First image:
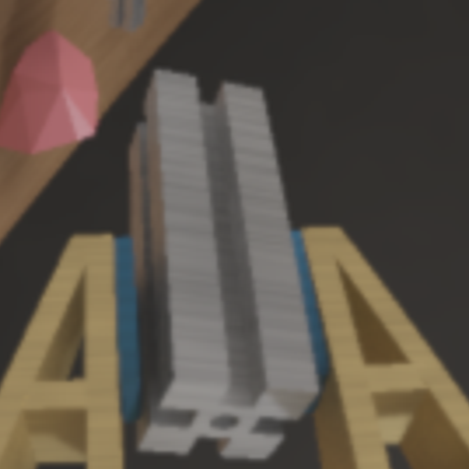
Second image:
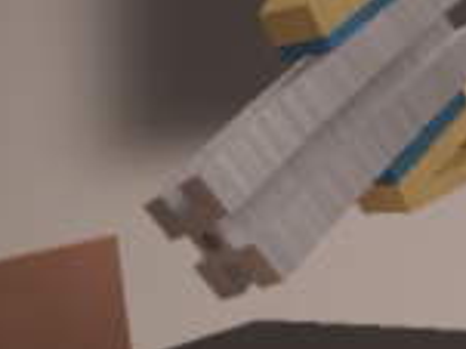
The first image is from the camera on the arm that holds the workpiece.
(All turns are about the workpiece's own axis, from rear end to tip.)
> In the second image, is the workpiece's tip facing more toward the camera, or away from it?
Toward
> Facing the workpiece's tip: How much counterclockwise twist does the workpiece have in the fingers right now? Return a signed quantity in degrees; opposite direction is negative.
14
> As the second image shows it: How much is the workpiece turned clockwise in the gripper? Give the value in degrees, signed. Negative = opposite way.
-14
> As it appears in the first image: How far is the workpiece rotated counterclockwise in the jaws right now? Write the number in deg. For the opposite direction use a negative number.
-14
